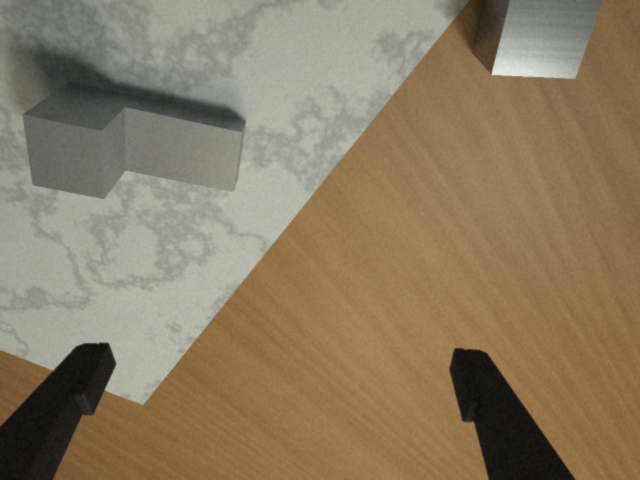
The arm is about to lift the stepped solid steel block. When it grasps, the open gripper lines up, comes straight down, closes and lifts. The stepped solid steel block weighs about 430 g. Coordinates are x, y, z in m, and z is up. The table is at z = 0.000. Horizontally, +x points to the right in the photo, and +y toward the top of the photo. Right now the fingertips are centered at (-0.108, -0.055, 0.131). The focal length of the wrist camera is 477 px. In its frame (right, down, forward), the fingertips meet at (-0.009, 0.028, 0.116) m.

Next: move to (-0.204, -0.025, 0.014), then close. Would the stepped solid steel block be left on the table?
Yes.

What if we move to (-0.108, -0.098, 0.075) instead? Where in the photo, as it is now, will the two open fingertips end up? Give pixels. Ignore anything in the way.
(194, 316) and (403, 319)

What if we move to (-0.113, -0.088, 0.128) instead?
(131, 423) and (415, 428)

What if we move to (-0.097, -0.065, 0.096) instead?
(199, 289) and (460, 293)

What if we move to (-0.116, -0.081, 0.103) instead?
(141, 340) and (396, 344)

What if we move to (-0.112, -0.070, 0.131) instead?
(113, 390) and (427, 396)

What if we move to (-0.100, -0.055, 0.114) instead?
(165, 306) and (469, 311)

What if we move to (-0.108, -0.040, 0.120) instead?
(114, 275) and (451, 279)
